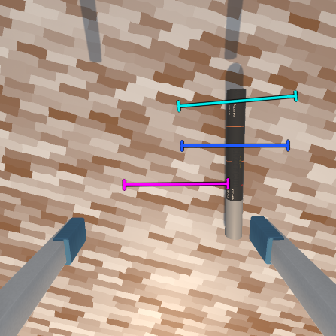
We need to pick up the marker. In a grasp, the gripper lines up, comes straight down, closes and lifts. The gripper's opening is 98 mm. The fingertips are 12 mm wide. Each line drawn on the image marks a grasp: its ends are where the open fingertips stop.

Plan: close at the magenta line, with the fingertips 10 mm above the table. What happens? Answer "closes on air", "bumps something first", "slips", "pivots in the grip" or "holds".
bumps something first
